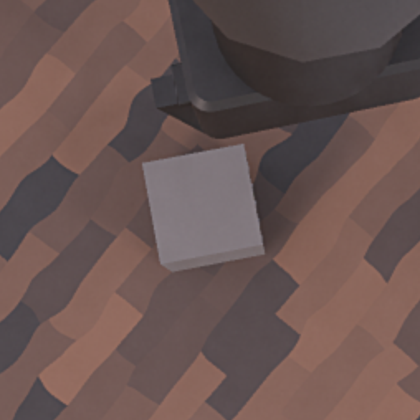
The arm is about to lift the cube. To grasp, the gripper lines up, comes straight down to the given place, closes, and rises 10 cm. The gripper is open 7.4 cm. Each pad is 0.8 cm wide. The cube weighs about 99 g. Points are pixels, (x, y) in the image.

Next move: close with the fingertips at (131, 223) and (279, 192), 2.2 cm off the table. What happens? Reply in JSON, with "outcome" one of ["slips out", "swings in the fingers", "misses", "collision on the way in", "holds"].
{"outcome": "holds"}
